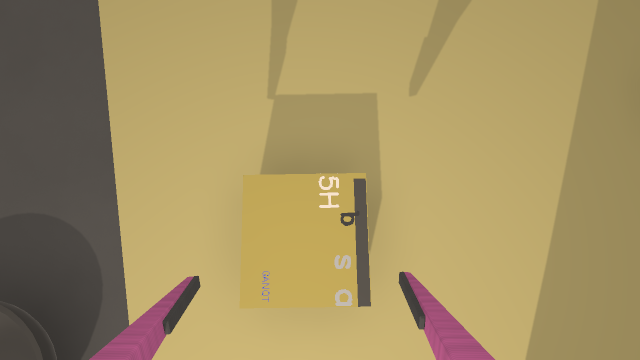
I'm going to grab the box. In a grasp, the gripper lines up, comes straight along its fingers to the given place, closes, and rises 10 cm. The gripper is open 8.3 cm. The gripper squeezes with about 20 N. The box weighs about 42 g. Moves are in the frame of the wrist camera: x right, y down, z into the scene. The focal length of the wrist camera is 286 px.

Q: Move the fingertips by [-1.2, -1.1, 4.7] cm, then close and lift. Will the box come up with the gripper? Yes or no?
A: No

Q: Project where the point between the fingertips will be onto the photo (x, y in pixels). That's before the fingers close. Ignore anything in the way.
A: [283, 232]
